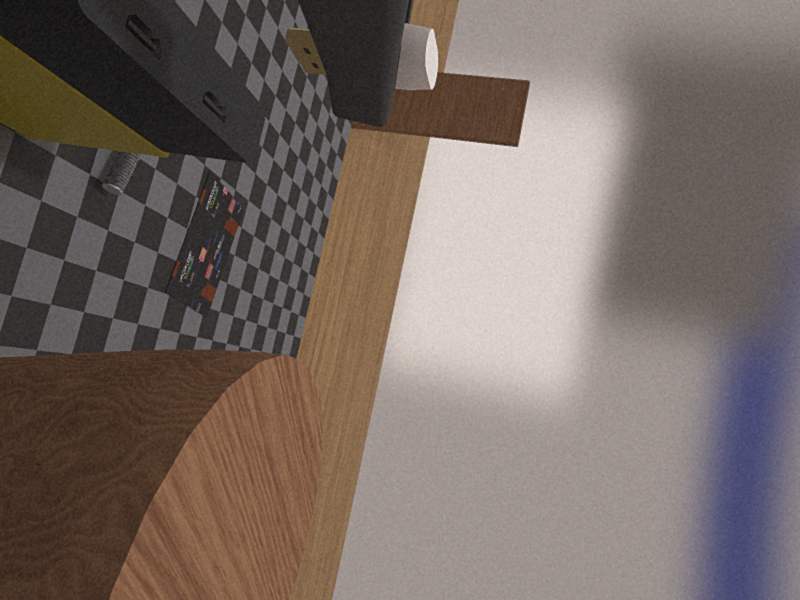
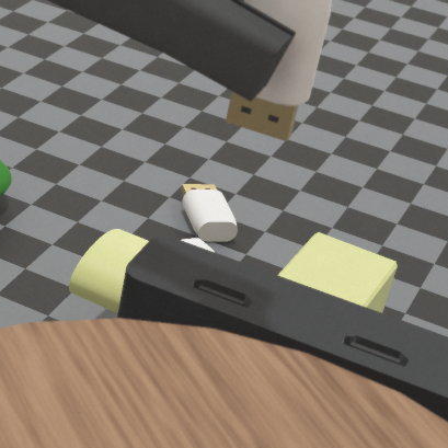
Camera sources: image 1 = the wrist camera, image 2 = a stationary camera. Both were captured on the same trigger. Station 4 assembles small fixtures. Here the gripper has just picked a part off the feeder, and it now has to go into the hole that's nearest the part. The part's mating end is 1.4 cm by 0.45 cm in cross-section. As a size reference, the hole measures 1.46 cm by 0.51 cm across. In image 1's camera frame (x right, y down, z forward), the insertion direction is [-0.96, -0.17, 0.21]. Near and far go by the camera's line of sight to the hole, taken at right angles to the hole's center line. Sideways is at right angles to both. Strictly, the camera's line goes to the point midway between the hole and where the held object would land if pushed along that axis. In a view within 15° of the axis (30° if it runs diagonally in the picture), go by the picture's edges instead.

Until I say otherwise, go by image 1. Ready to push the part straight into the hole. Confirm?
Yes. It's lined up and straight, so push it straight in.
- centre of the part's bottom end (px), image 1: (297, 48)
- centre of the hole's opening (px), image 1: (145, 35)
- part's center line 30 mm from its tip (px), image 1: (415, 58)
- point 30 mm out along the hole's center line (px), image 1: (249, 44)
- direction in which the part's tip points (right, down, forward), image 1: [-0.96, -0.17, 0.21]
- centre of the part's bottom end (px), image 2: (259, 128)
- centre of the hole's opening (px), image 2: (222, 291)
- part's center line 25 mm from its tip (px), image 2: (284, 20)
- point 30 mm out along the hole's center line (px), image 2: (248, 180)
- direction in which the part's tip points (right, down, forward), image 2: [-0.09, 0.83, 0.55]
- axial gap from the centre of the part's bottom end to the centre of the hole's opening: 43.0 mm
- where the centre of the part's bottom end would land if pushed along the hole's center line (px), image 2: (221, 291)
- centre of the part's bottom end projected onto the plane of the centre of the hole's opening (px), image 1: (145, 35)
